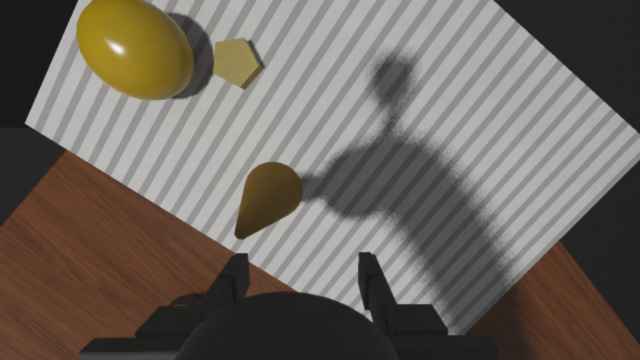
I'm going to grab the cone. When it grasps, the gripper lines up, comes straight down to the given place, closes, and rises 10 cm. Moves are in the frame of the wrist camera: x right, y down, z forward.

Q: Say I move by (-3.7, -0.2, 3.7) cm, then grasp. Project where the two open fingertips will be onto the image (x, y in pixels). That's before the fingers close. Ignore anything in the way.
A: (215, 246) and (299, 245)

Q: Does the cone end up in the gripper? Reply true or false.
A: false
